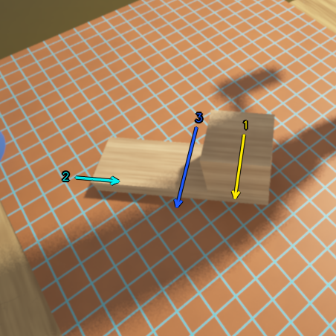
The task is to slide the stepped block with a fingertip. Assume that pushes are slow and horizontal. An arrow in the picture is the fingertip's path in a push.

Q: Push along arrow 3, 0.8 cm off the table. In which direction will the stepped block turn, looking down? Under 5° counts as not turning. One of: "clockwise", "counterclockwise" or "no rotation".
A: counterclockwise

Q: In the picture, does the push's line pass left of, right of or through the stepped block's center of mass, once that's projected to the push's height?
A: Left of it

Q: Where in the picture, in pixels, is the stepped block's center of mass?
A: (212, 162)

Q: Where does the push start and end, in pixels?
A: From (196, 127) to (176, 206)
